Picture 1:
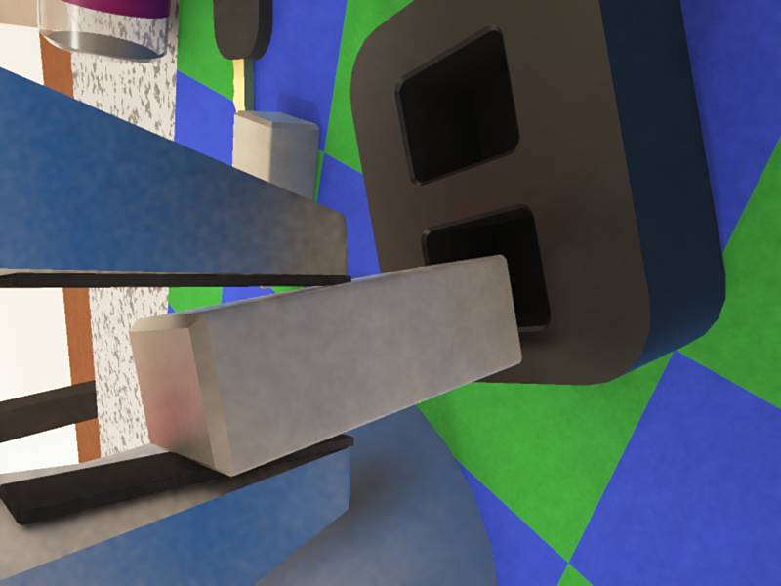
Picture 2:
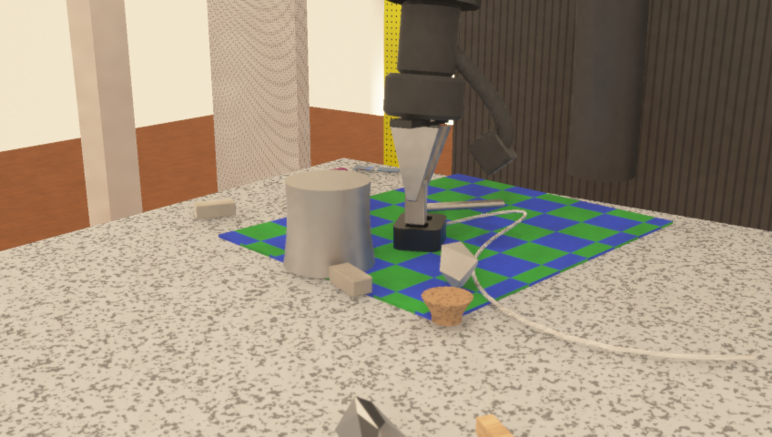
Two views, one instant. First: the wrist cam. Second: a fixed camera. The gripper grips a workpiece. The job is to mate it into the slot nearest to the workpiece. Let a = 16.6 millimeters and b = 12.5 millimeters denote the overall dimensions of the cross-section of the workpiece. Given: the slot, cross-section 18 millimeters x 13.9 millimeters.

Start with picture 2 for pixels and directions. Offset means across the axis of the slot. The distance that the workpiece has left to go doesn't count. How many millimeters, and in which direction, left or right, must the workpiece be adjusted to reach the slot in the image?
1.4 mm, right
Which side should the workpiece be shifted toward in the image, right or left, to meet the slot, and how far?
Right, 1.4 mm
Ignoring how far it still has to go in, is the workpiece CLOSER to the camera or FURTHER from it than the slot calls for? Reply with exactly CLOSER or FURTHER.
CLOSER
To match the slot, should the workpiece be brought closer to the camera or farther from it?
Farther
